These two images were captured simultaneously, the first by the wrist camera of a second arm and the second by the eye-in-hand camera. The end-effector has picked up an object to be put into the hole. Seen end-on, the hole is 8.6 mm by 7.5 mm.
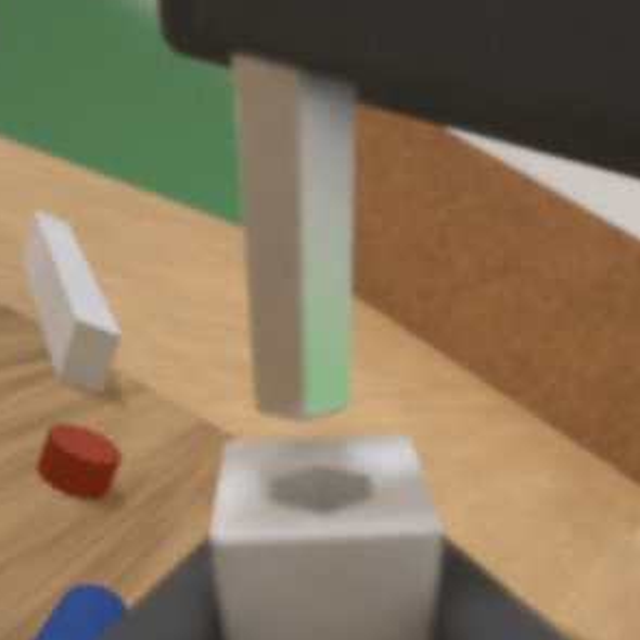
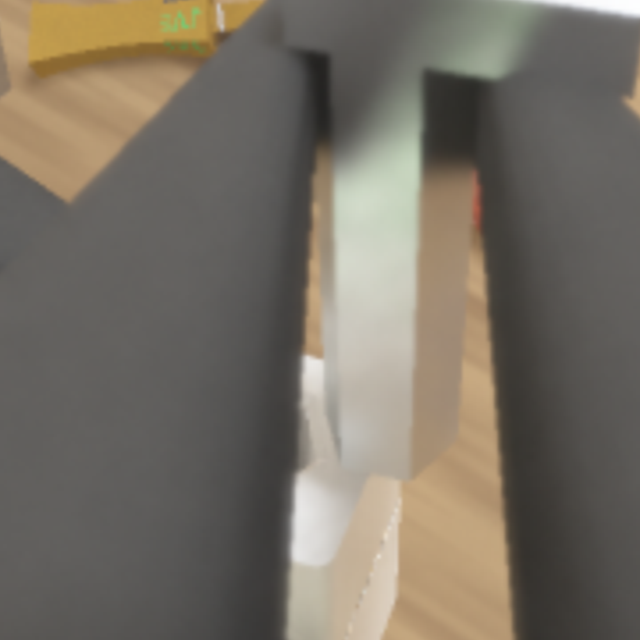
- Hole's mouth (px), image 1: (321, 480)
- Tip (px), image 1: (299, 404)
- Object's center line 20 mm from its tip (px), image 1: (293, 94)
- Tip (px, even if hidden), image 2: (390, 431)
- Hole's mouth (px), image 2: (252, 435)
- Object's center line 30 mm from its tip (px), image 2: (396, 15)
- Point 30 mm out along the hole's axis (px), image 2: (220, 31)
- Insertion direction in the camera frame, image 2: [-0.04, 0.82, 0.58]
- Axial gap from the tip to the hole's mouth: 0.24 cm
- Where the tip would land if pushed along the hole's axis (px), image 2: (389, 456)
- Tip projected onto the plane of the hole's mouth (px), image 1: (301, 433)

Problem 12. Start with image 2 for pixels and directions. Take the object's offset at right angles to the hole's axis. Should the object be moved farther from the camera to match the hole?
Yes

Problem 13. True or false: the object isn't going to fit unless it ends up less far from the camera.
False

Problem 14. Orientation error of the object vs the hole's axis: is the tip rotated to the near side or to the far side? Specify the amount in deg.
Far side, 1.1 deg

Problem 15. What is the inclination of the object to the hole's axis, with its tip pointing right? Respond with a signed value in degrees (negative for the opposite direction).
0.6

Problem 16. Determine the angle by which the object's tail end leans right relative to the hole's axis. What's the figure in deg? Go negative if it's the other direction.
-0.6

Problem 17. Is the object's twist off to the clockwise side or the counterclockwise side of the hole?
counterclockwise

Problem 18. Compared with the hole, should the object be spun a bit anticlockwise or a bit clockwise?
clockwise

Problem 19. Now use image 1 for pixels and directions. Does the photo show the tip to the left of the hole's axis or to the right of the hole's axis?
Left

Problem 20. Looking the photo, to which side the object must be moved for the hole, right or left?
Right
